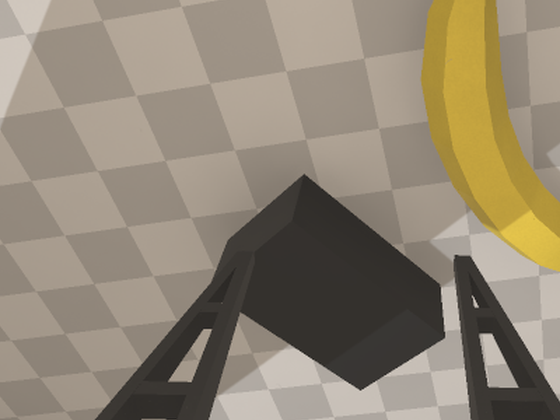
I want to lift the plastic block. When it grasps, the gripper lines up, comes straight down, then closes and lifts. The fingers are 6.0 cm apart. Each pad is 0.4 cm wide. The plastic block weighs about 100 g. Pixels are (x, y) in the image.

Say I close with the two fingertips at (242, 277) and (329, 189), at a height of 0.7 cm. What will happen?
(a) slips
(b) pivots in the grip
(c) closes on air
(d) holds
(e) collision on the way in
d
